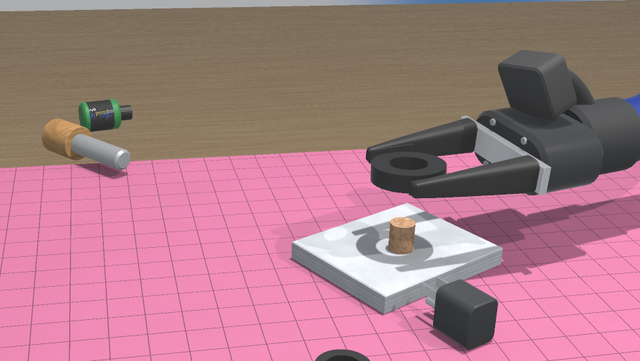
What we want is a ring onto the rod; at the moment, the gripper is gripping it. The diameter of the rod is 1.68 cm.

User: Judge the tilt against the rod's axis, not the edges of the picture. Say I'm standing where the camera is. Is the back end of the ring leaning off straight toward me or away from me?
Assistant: Away

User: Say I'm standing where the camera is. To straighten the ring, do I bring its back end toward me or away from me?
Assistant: Toward

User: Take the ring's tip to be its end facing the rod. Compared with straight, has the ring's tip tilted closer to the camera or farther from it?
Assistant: Closer to the camera.

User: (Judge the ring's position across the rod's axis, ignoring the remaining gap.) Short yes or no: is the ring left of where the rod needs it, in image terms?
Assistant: No

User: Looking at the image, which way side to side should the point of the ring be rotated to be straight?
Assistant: Left

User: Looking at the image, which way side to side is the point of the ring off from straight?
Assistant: Right

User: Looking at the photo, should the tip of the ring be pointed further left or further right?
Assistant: It should be pointed further left.

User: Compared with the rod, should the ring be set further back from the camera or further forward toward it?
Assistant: Further forward

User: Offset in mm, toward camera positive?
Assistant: -3.6 mm

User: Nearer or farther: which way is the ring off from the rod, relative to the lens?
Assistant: Farther
